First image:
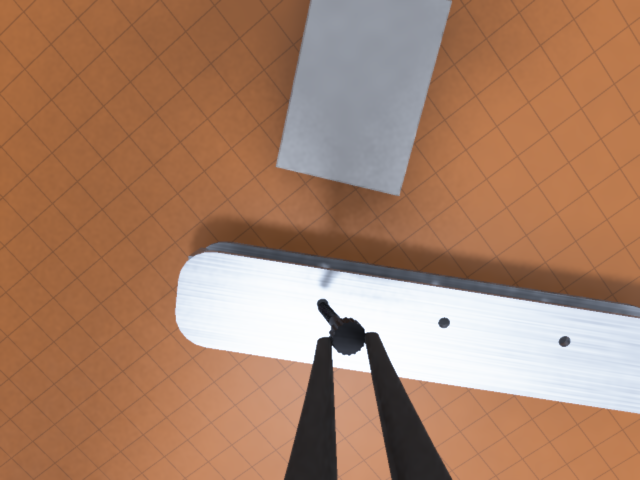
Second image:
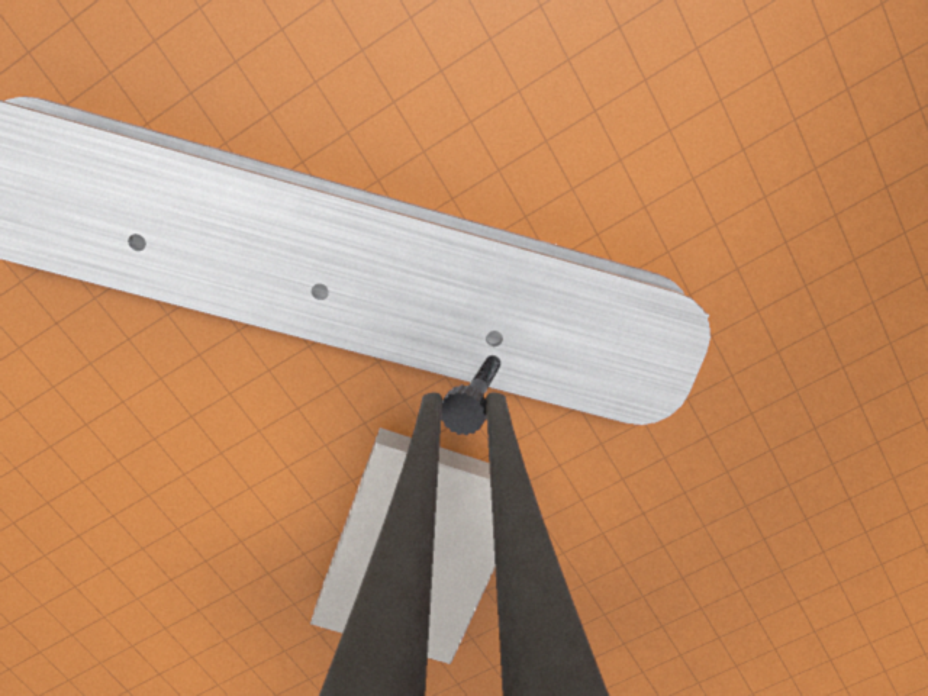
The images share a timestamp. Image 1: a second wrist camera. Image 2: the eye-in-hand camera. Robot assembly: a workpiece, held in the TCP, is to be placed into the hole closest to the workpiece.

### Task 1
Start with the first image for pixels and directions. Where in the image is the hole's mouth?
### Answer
(322, 304)

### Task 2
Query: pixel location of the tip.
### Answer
(323, 307)

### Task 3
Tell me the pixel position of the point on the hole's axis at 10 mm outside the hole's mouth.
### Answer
(322, 314)

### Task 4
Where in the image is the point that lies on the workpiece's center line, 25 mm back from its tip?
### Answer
(346, 334)

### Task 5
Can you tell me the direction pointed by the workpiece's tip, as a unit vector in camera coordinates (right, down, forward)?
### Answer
[-0.24, -0.14, 0.96]

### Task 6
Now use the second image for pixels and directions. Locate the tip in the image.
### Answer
(493, 362)

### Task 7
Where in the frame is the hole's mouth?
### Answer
(494, 338)

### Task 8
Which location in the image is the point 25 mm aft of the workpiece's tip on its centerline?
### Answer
(465, 407)

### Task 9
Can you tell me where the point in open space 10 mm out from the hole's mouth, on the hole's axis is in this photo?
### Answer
(496, 353)

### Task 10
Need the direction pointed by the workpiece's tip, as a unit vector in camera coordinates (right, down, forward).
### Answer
[0.26, -0.35, 0.90]

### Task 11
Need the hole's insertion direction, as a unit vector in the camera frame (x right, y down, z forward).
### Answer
[0.00, -0.34, 0.94]

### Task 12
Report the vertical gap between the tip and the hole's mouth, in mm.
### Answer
10 mm

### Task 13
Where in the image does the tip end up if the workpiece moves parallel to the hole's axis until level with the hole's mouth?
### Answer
(491, 347)

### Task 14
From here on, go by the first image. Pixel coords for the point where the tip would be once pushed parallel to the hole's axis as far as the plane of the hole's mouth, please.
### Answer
(323, 297)

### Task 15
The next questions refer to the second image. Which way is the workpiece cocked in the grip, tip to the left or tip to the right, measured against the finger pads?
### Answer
right

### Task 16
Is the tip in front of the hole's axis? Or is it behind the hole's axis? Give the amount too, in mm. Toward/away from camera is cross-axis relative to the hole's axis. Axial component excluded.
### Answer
behind, 2 mm

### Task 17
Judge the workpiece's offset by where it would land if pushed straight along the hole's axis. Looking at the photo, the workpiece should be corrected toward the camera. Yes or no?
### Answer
Yes
